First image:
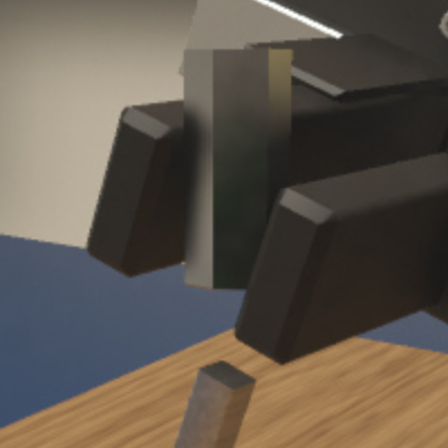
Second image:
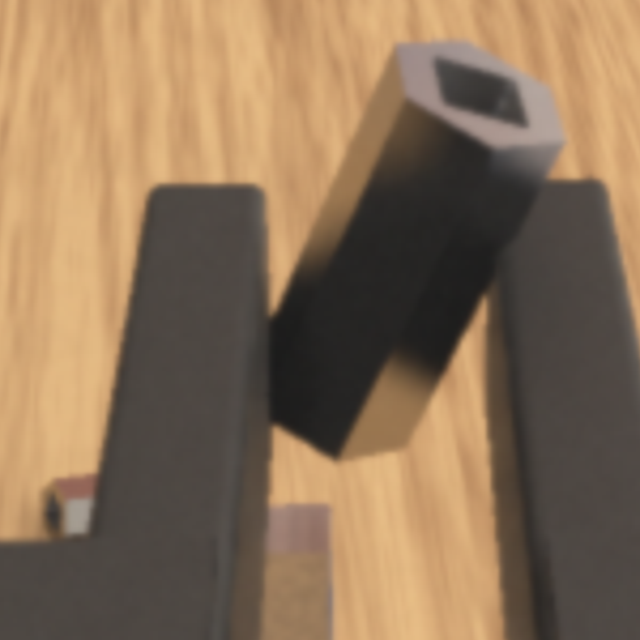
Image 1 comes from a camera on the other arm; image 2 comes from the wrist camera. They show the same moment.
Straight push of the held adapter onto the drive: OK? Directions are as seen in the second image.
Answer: Not yet. Swing the held adapter's rear end 21.8° left and 4.6° farther from the camera, pivoting on its leading end. Turn it 6.3° clockwise, as seen from its rear end. Move the held adapter 3.2 mm left. Then slide it straight on.
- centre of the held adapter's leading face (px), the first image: (236, 284)
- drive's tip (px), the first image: (227, 374)
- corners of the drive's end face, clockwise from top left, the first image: (197, 368), (222, 359), (258, 380), (233, 390)
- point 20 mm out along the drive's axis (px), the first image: (271, 244)
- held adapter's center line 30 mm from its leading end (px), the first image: (237, 55)
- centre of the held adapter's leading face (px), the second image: (327, 405)
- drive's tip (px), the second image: (292, 528)
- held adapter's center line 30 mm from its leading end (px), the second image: (476, 99)
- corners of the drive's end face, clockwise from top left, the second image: (256, 504), (331, 504), (330, 552), (252, 553)
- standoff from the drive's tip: 12.4 mm
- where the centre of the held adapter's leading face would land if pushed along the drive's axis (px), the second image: (331, 528)
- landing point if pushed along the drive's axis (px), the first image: (210, 364)

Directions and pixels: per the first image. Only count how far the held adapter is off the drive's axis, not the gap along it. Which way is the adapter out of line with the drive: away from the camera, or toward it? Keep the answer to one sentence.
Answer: It is out of line away from the camera.

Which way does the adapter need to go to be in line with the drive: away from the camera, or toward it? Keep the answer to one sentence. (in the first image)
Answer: It needs to go toward the camera.
